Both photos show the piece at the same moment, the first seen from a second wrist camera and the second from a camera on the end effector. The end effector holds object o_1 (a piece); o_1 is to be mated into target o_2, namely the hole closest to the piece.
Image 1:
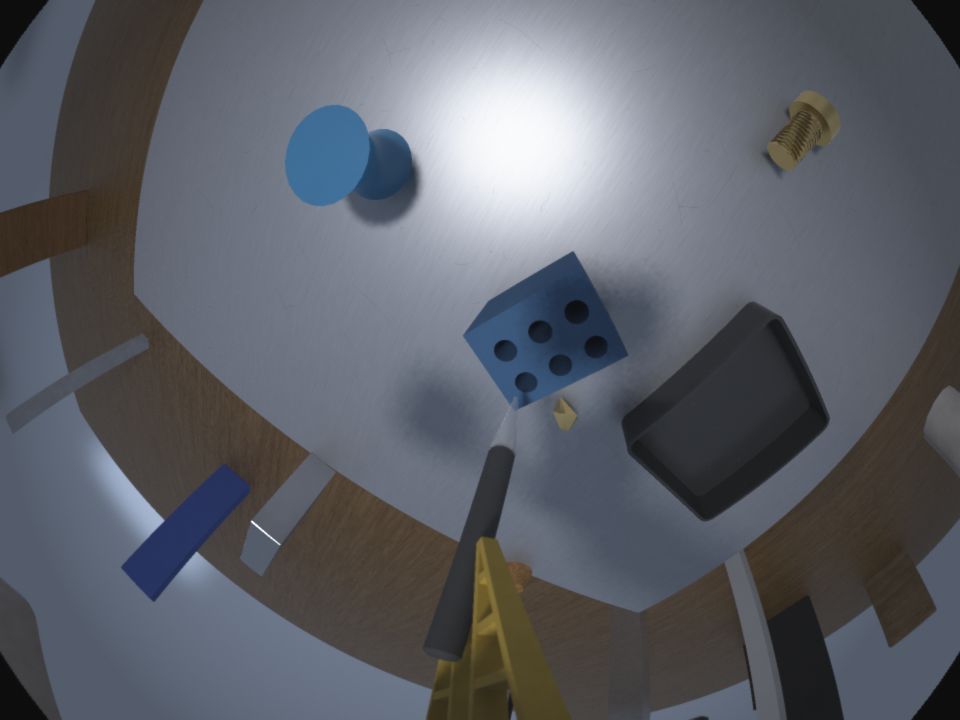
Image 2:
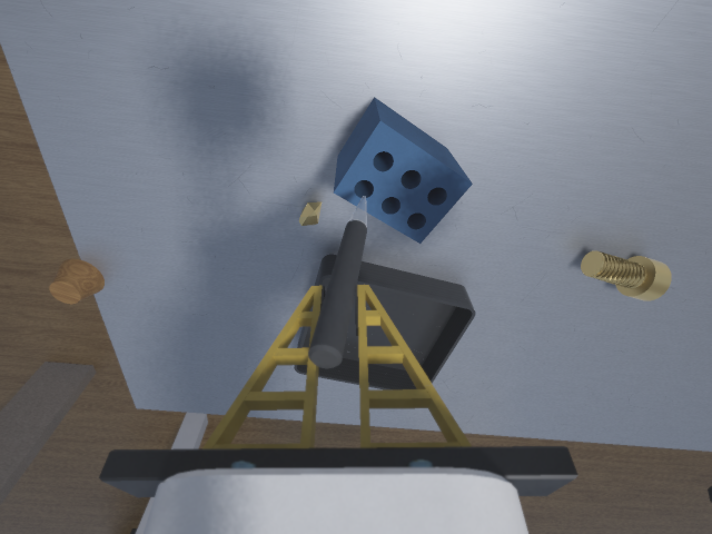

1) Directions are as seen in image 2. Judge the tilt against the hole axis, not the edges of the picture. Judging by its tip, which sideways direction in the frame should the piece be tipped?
Left
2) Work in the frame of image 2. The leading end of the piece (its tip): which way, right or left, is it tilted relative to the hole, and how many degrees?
Right, 7°
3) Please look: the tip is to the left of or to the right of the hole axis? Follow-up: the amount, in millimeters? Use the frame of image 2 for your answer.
0 mm
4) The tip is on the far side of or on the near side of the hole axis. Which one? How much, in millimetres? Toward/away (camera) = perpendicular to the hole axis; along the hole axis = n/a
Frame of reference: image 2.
near side, 3 mm
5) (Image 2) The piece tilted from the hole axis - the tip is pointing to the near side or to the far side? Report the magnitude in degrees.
near side, 1°
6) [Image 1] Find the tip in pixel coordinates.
(516, 398)
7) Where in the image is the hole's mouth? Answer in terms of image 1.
(526, 382)
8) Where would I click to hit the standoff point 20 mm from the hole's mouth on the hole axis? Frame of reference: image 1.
(521, 406)
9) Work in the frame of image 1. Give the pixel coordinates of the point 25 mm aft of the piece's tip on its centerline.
(504, 442)
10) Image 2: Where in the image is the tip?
(364, 197)
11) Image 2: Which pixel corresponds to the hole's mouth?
(364, 189)
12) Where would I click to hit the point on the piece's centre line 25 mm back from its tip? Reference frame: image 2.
(357, 222)
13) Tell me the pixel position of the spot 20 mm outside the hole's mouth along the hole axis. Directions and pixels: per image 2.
(365, 206)
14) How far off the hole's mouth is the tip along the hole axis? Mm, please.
16 mm
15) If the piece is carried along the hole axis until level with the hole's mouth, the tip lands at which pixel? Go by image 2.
(363, 184)
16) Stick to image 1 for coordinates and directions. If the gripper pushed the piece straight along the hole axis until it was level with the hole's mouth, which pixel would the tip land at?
(520, 380)
